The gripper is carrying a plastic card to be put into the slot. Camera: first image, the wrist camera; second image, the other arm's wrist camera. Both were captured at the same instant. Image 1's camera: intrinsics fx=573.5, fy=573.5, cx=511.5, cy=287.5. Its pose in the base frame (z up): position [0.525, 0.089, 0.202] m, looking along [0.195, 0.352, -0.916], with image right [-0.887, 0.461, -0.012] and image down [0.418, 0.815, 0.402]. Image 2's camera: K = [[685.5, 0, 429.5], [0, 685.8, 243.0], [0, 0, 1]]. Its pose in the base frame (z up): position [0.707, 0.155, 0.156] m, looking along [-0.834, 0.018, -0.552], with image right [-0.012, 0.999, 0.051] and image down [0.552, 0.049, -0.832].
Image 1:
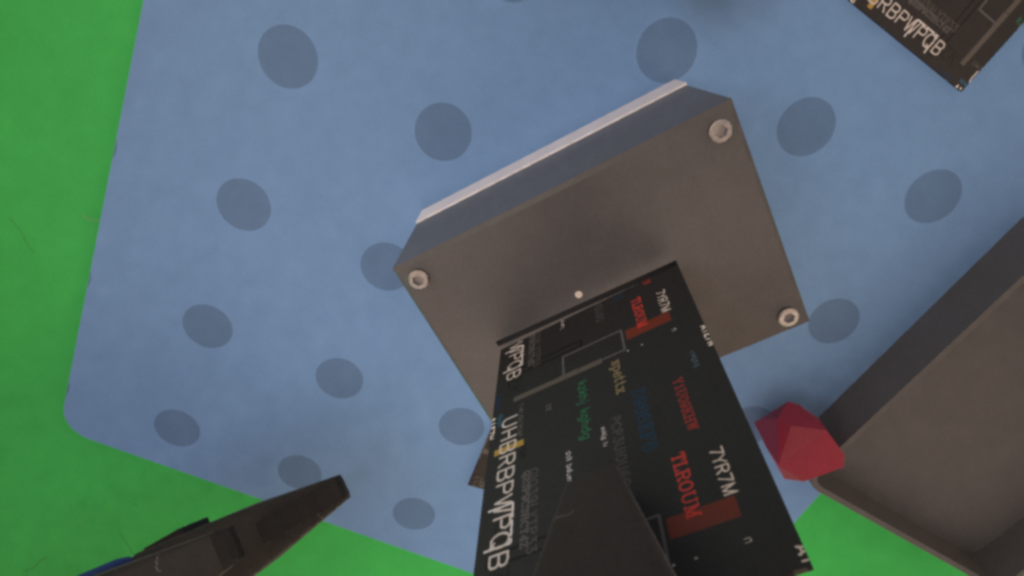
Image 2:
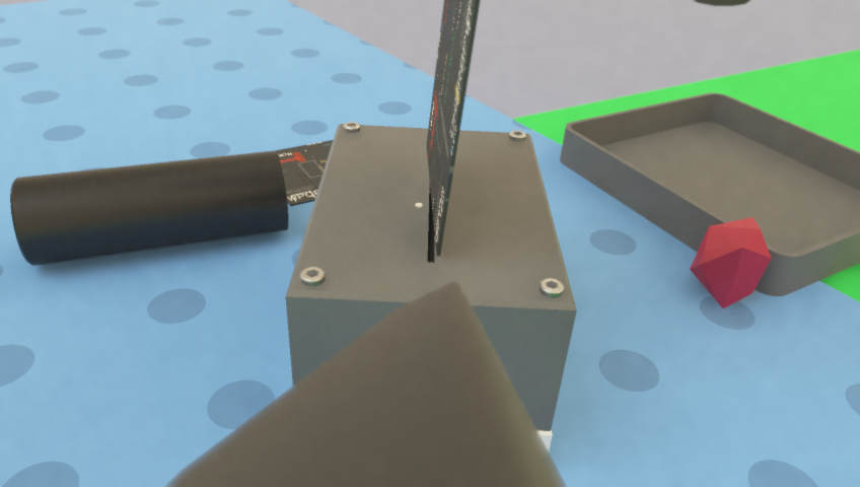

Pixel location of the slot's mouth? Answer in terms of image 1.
(584, 304)

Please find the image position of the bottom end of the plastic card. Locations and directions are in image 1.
(585, 310)

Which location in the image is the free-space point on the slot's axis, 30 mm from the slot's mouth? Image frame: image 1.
(597, 360)

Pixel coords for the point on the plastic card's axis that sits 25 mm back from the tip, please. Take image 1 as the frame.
(591, 365)

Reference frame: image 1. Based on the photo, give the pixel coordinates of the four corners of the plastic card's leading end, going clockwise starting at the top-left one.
(504, 347), (672, 266), (673, 269), (506, 349)

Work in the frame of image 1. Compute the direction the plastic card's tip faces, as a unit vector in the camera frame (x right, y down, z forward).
[0.05, -0.48, 0.87]

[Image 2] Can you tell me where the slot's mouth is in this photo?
(431, 206)

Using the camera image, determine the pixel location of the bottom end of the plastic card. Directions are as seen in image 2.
(432, 195)

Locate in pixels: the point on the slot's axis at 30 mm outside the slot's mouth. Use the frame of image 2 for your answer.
(438, 105)

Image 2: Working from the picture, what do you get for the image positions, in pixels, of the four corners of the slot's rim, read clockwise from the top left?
(430, 163), (435, 163), (434, 261), (427, 260)

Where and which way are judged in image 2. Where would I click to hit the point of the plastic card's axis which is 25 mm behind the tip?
(443, 114)

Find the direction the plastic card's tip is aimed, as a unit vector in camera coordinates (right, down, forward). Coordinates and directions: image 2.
[-0.11, 0.78, 0.61]

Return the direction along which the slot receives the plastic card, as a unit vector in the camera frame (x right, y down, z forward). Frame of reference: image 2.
[-0.05, 0.83, 0.55]

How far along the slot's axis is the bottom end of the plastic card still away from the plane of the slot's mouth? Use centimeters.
0.36 cm

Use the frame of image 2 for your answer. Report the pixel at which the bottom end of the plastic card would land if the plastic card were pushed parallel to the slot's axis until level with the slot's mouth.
(431, 206)

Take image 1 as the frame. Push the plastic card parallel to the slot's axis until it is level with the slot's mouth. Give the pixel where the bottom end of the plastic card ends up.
(584, 304)

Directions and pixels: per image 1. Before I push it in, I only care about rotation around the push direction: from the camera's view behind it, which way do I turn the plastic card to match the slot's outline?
Clockwise

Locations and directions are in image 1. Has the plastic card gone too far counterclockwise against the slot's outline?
Yes

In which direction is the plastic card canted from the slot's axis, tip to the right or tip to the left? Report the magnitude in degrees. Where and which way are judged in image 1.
4° right

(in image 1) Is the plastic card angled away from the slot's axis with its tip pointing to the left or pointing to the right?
Right

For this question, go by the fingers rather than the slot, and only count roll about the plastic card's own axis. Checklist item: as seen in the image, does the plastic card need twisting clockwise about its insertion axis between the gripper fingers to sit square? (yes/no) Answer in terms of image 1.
Yes

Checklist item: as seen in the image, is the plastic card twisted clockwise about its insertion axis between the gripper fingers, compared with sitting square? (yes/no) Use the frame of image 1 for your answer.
No

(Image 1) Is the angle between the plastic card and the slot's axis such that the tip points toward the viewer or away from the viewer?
Toward
